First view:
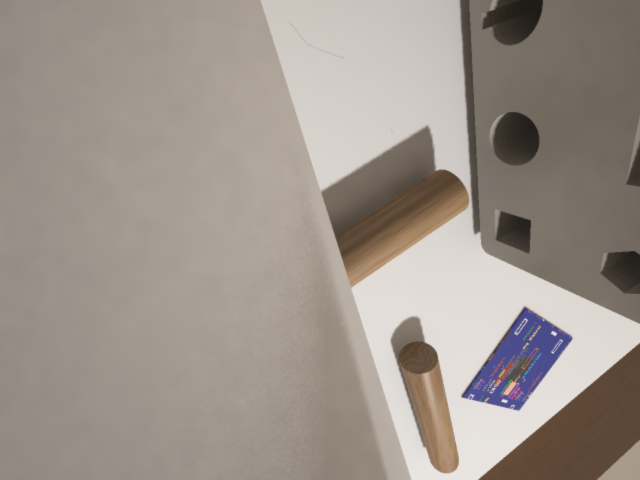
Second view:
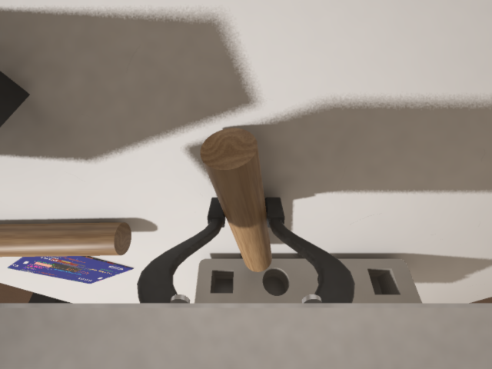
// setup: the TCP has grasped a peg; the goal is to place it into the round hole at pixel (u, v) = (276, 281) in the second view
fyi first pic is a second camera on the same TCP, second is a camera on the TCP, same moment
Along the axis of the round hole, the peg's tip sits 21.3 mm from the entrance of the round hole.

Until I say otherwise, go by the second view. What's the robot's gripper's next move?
Swing the peg's tail end 7° to the right, pivoting on its tip. Move the peg 16 mm to the right and 6 mm nearer to the camera. Then push it straight in.
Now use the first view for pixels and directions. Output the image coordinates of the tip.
(449, 190)
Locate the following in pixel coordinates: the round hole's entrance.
(512, 139)
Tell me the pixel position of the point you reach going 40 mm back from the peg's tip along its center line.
(369, 244)
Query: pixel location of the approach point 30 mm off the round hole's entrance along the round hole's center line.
(448, 170)
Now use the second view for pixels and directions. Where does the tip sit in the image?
(257, 257)
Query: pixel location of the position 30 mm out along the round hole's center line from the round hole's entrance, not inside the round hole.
(280, 269)
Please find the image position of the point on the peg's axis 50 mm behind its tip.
(249, 225)
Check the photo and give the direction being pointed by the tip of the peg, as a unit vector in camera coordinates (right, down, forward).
[0.13, 0.59, 0.80]
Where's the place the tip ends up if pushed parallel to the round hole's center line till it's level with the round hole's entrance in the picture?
(256, 267)
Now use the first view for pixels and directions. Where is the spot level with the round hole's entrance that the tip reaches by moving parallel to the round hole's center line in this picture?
(489, 170)
